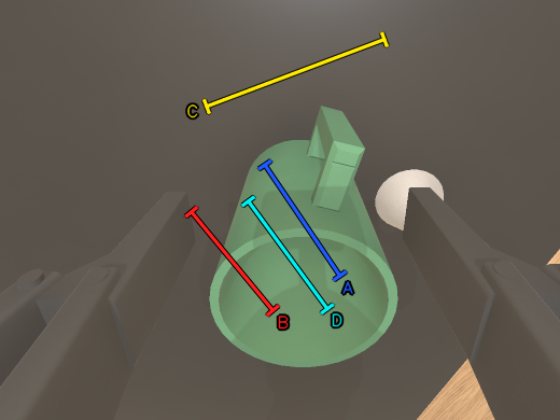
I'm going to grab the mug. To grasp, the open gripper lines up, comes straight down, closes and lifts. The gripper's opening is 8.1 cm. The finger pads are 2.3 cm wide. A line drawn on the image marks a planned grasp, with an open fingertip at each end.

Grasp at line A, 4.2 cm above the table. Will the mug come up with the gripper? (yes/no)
yes
